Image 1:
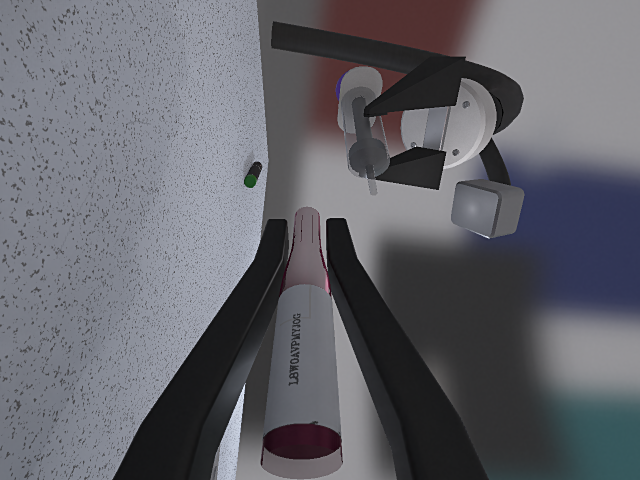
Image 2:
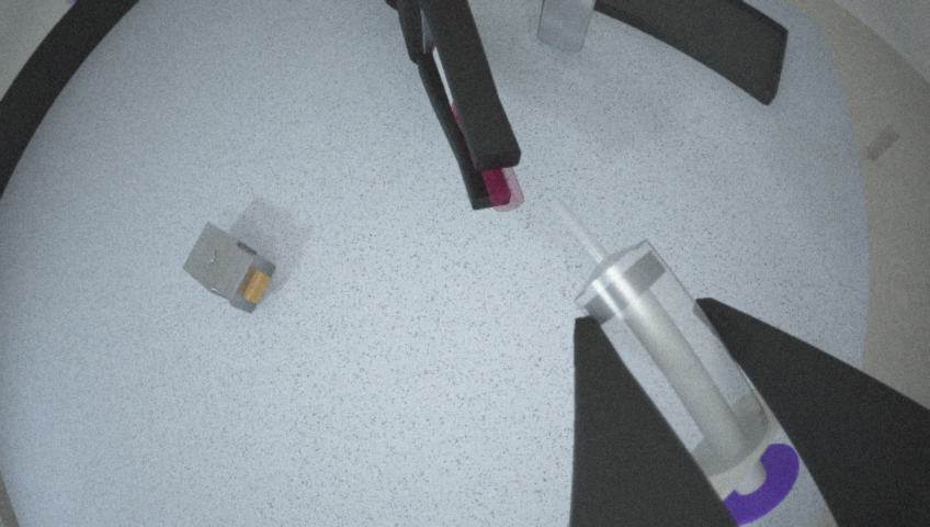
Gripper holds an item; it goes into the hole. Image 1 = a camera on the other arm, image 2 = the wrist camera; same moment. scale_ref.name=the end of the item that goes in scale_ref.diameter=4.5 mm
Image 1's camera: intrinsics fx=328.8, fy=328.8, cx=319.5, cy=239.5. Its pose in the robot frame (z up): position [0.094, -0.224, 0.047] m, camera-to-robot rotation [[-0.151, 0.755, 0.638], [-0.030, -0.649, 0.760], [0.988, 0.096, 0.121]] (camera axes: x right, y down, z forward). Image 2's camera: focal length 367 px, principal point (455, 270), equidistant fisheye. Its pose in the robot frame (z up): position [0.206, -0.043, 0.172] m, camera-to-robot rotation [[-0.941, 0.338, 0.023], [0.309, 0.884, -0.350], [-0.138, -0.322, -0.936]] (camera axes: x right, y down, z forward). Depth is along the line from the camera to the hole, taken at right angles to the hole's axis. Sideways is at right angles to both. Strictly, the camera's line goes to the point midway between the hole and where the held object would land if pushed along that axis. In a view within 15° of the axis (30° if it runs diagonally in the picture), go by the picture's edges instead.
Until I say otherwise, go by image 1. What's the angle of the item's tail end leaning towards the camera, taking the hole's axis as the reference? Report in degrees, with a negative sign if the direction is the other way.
21
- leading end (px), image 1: (373, 193)
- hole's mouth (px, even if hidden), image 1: (307, 217)
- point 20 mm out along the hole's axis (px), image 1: (307, 196)
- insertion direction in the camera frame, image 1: [0.02, 0.58, -0.81]
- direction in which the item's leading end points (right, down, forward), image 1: [0.03, 0.83, -0.55]
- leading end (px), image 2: (554, 202)
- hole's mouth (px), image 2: (509, 203)
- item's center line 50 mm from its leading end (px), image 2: (679, 364)
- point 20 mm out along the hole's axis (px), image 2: (526, 254)
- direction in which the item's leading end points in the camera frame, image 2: [-0.56, -0.77, 0.30]
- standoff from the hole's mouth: 21.7 mm
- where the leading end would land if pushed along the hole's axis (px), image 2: (526, 138)
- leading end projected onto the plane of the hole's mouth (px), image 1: (381, 215)
